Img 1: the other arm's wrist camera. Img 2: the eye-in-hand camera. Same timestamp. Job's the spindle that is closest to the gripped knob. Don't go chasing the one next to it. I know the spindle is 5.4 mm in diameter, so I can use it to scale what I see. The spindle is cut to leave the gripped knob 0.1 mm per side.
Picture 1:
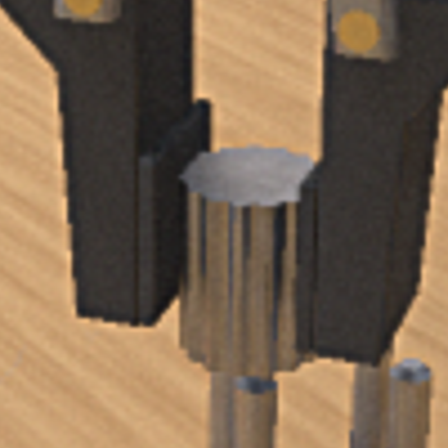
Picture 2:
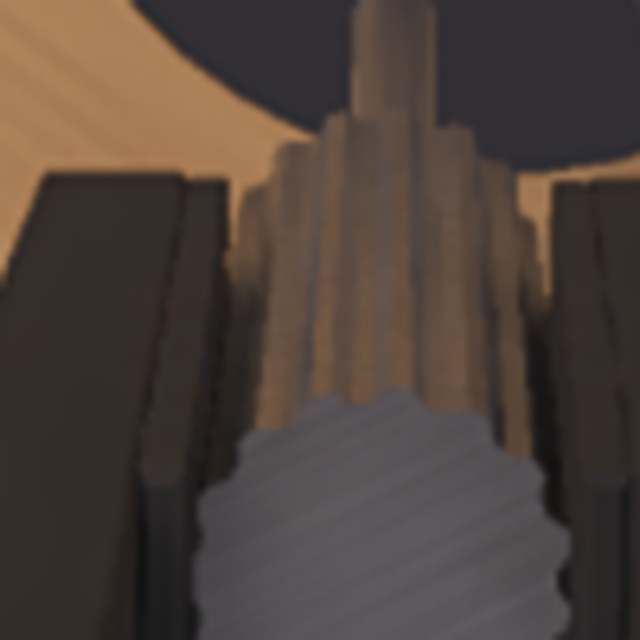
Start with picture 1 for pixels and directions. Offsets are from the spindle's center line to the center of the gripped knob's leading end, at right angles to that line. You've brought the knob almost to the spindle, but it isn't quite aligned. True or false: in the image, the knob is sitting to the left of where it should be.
True

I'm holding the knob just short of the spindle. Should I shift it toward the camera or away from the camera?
I should shift it away from the camera.

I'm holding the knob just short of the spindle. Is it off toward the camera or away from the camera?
It's off toward the camera.

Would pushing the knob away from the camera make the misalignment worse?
No
